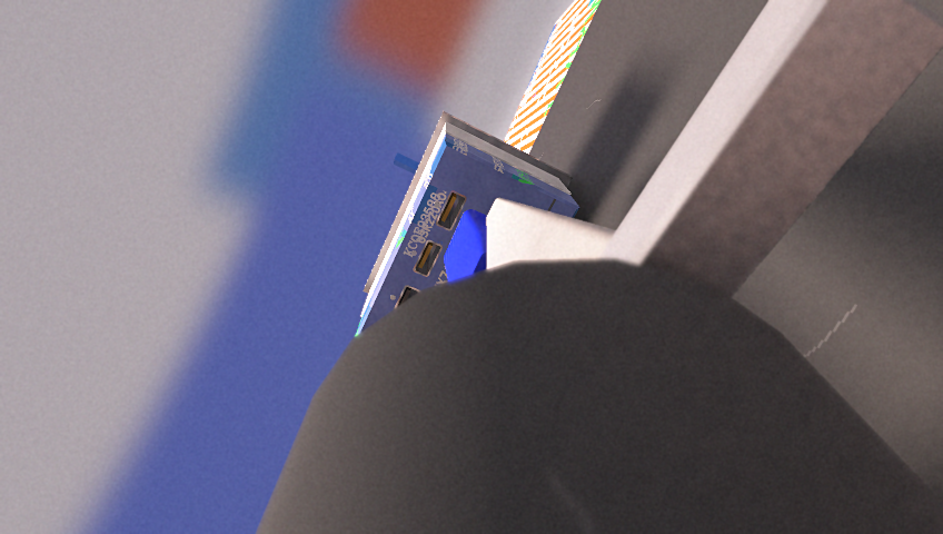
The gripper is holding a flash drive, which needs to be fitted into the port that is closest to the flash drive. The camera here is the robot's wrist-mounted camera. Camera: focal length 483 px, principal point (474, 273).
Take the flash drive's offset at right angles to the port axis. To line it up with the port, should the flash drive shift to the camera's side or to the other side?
the camera's side

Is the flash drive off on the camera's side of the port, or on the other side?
the other side

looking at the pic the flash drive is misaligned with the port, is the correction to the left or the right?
to the left

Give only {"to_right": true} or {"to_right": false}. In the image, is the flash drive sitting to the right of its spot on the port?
{"to_right": true}

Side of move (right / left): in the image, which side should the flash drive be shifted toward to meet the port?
Left

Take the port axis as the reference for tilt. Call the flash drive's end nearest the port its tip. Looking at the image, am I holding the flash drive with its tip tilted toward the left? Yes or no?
Yes

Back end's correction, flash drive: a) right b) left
b

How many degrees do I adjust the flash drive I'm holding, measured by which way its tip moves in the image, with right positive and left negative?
4°

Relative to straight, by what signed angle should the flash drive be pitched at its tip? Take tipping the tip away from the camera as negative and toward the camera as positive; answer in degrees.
+8°
